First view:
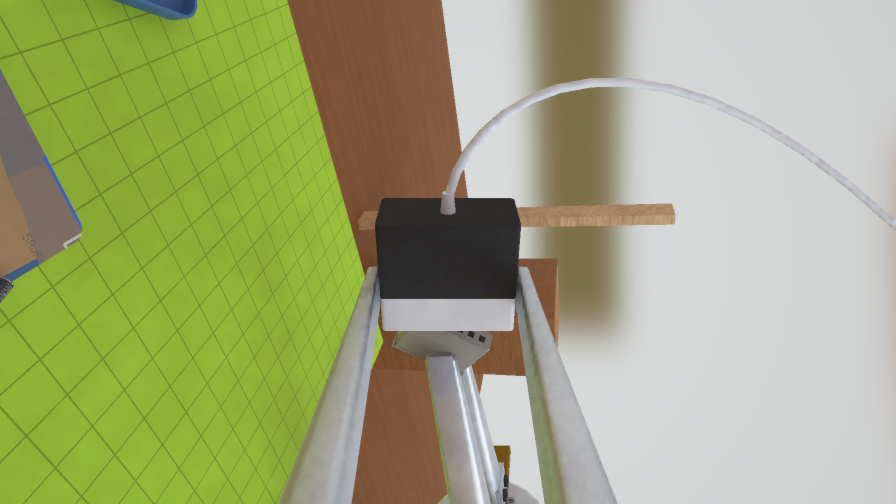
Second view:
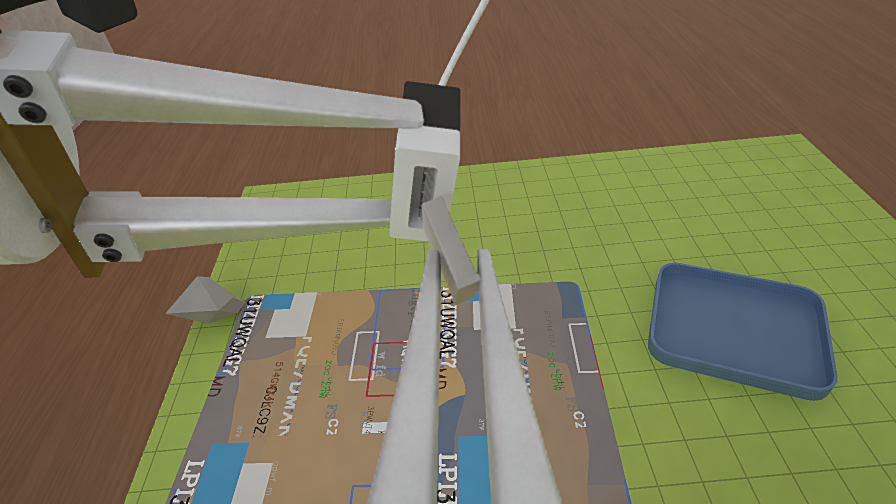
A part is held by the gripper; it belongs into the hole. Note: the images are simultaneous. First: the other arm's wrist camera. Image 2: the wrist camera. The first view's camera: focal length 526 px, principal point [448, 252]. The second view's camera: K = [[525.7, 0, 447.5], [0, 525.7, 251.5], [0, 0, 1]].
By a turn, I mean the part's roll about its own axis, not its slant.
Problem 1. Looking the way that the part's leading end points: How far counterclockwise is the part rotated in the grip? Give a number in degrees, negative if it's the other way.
-3
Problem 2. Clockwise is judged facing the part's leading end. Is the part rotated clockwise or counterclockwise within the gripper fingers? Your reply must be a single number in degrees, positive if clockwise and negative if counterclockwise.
-3
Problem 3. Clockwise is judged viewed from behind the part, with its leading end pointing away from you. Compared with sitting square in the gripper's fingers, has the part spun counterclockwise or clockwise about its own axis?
Clockwise
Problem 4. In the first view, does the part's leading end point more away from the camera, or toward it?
Toward
